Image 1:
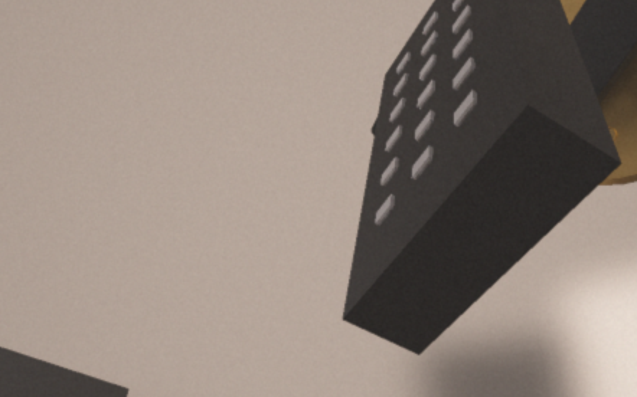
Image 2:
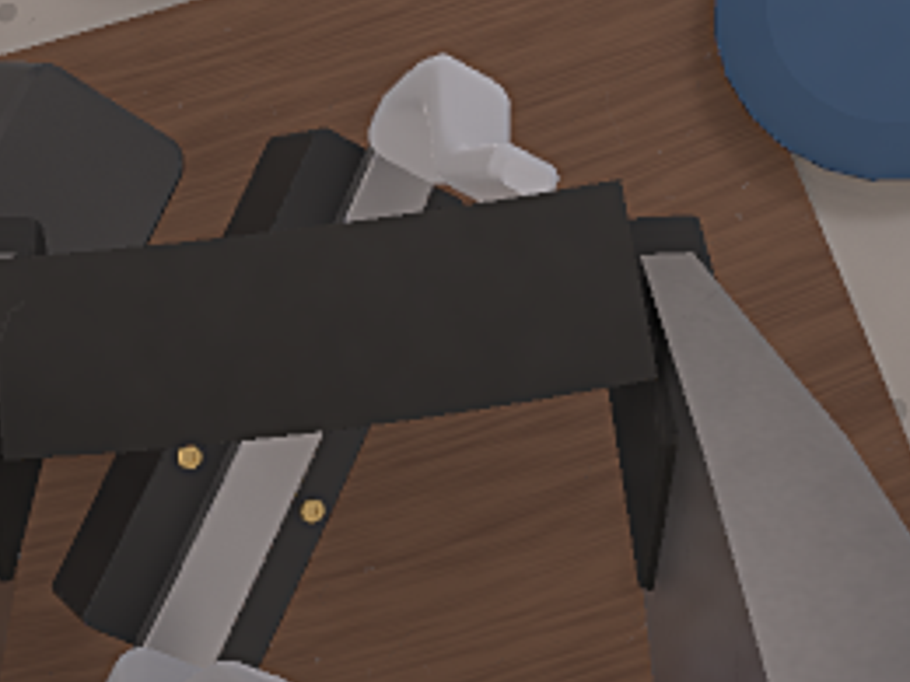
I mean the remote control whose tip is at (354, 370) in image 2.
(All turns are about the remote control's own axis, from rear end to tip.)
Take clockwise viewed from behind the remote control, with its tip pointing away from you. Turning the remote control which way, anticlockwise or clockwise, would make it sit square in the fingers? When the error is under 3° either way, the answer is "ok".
clockwise
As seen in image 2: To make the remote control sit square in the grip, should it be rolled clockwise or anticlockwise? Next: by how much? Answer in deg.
8° clockwise
